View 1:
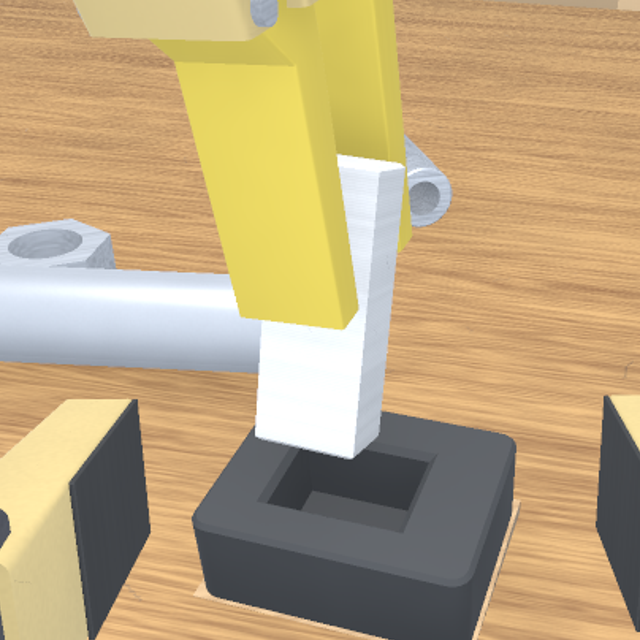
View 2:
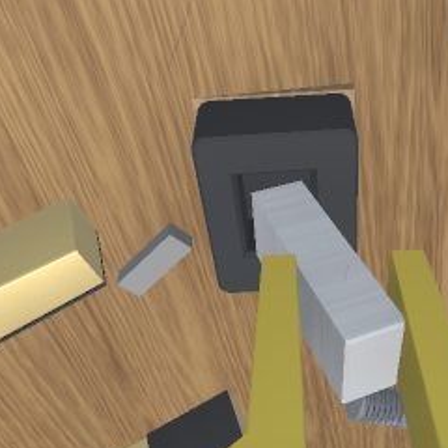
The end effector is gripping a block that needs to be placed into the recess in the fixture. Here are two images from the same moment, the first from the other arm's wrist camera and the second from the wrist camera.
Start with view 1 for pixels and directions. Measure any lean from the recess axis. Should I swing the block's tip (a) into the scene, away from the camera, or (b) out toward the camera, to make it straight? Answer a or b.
a
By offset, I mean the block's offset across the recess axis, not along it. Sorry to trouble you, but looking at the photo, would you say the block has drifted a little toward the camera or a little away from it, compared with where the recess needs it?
away
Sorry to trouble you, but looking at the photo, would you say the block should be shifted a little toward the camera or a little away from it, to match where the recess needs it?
toward
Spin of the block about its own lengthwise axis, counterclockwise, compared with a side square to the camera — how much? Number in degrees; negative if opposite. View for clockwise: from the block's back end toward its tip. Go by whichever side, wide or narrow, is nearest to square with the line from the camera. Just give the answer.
-22.6
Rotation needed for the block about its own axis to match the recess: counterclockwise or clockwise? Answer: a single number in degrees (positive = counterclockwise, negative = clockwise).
+2.2
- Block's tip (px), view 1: (317, 439)
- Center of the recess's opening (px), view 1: (349, 477)
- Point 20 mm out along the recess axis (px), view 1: (343, 397)
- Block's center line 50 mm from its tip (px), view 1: (338, 178)
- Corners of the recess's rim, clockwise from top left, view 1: (306, 432), (429, 457), (398, 526), (265, 498)
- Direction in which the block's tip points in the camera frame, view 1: [-0.11, 0.95, 0.28]
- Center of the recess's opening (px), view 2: (278, 216)
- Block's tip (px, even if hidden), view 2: (277, 216)
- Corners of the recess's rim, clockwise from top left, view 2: (235, 178), (312, 173), (315, 250), (247, 254)
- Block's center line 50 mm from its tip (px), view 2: (366, 353)
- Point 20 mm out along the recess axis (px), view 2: (279, 264)
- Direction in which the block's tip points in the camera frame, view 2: [-0.41, -0.63, 0.66]
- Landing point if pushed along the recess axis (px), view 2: (276, 198)
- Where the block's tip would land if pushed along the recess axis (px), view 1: (320, 470)
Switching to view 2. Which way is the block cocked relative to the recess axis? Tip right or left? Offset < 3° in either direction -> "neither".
Left
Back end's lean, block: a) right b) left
a
